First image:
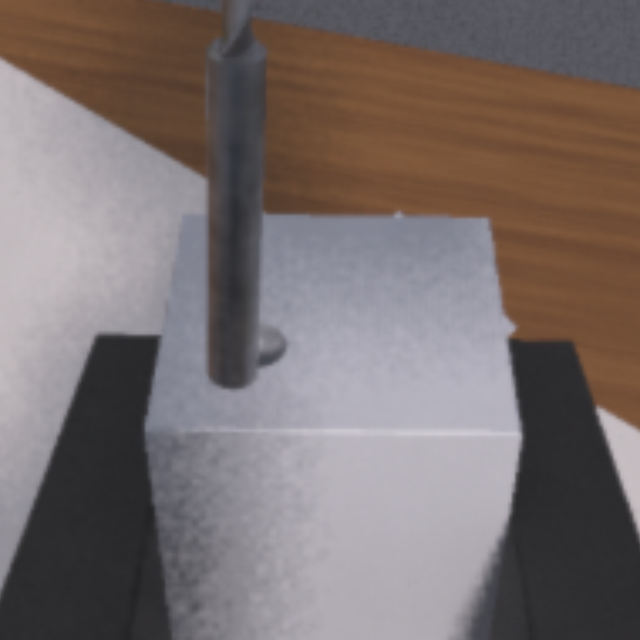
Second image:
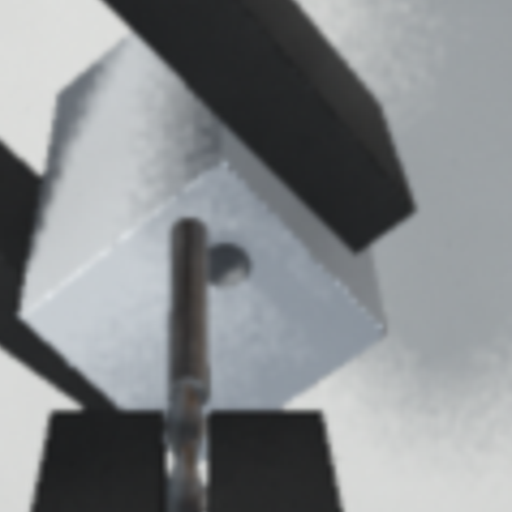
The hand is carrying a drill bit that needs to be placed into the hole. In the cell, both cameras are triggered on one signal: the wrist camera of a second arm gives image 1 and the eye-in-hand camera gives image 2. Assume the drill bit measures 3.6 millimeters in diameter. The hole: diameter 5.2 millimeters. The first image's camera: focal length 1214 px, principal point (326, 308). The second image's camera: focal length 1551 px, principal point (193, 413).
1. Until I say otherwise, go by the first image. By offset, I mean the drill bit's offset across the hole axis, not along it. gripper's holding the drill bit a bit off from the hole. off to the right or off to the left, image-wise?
to the left
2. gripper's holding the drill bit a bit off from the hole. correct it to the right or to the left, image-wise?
to the right
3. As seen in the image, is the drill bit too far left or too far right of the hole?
Too far left
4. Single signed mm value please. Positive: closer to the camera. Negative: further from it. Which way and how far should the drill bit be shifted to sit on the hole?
-6.4
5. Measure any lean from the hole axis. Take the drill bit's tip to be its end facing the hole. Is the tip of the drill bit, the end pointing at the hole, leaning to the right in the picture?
No
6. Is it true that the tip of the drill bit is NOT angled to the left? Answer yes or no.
no
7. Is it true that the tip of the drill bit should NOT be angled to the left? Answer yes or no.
yes
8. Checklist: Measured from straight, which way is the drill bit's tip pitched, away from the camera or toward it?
The tip is pitched 3° toward the camera.
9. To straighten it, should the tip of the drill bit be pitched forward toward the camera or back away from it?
The tip should be pitched back away from the camera.
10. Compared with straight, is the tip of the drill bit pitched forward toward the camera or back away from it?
The tip is pitched forward toward the camera.
